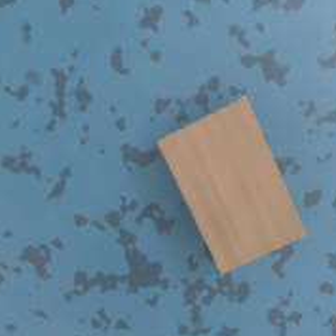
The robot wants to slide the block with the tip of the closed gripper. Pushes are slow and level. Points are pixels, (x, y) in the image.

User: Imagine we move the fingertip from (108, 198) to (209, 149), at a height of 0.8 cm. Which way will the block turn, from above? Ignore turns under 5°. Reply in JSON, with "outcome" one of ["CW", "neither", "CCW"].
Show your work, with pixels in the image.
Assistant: In the image, it goes mostly right.
The center of mass is at (231, 186).
The push's line passes above the center of mass.
Pushing right, above the center of mass, turns it clockwise.
Answer: {"outcome": "CW"}
